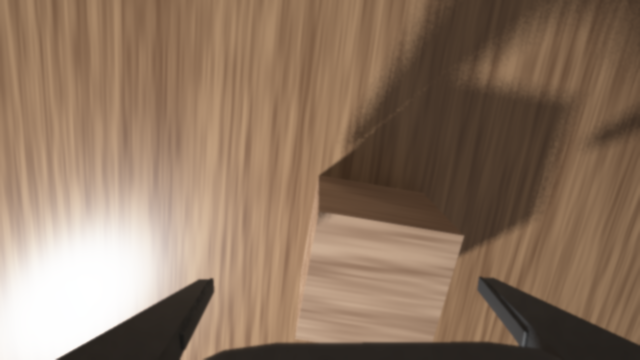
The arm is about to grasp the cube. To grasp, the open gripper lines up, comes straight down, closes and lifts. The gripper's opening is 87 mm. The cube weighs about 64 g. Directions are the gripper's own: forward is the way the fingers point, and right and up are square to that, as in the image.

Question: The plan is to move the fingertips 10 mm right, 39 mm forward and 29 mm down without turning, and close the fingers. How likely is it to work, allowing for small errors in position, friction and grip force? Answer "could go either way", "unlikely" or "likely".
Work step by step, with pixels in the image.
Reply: Open fingertips: (264, 296) and (456, 295)
Their height above the table: 10 mm
Way in: clear.
The fingers overlap it by 38 mm from their tips.
They meet a corner or a slope.
That's too steep for friction to hold.
Answer: unlikely

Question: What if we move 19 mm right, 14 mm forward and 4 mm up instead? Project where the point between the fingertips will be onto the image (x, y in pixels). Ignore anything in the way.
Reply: (395, 253)

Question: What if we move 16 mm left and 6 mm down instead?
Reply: (299, 300)

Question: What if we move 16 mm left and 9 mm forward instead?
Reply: (298, 270)

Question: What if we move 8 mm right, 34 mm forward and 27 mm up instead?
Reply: (360, 178)

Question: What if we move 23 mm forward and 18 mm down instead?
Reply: (341, 294)

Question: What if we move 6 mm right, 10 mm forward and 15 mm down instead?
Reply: (358, 305)

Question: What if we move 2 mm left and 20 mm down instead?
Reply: (339, 336)
